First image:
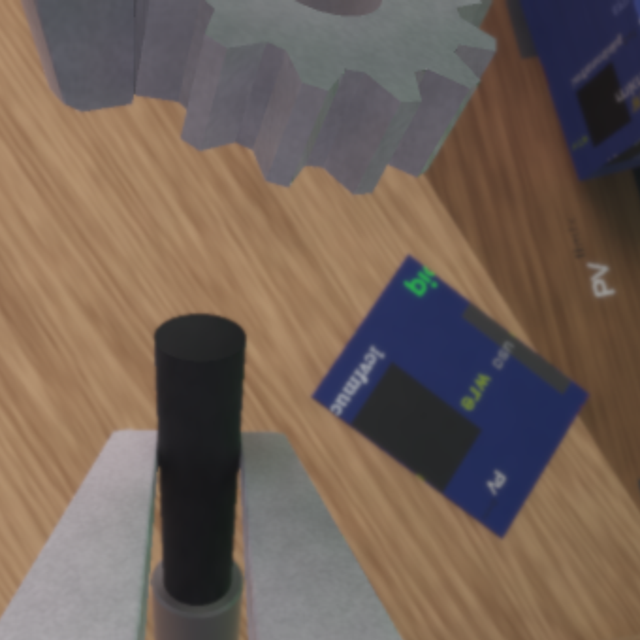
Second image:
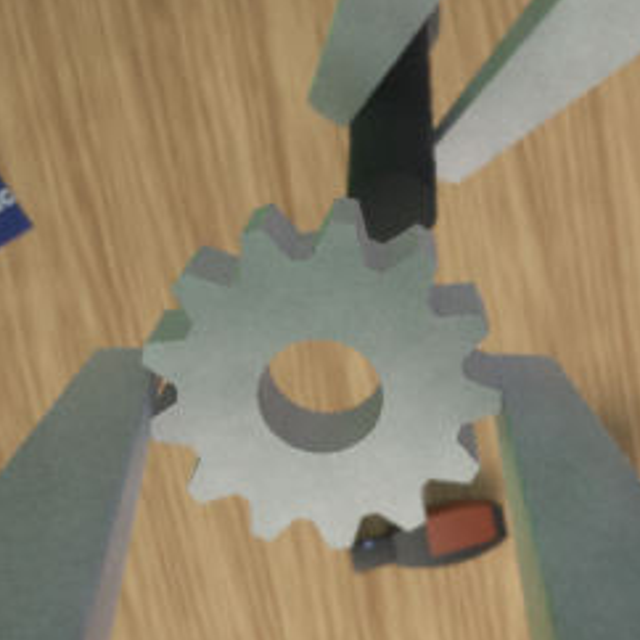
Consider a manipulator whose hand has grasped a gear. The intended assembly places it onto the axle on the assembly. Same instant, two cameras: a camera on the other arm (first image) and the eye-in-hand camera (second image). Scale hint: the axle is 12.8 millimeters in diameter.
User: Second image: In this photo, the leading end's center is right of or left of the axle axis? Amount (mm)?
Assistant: left, 7.6 mm

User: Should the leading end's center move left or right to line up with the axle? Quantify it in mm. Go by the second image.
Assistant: right, 7.6 mm

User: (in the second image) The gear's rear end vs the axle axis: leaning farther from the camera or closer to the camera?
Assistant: closer

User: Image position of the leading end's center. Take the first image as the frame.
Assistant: (285, 72)

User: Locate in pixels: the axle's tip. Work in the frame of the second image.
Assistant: (391, 212)

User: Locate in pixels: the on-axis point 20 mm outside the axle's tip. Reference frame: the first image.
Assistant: (202, 188)

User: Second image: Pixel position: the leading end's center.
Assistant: (326, 360)

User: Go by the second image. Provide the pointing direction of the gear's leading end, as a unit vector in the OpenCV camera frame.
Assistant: [0.04, -0.43, 0.90]

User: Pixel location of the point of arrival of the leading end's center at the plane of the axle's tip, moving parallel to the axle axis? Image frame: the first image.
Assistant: (264, 336)

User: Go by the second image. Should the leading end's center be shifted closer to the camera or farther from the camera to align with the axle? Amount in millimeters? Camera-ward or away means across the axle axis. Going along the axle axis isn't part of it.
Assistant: farther, 4.4 mm

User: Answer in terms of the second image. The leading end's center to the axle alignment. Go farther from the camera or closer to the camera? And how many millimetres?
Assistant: farther, 4.4 mm

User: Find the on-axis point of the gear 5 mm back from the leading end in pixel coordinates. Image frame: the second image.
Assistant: (323, 378)

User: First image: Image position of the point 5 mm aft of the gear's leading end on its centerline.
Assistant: (301, 25)

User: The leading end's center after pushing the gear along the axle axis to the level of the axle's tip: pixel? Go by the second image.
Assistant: (336, 184)

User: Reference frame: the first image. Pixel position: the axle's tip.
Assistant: (200, 336)

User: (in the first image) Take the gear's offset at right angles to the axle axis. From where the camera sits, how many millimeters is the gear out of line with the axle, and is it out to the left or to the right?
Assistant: 8.8 mm, to the right

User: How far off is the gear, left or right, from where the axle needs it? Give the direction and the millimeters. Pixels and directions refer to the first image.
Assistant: 8.8 mm right
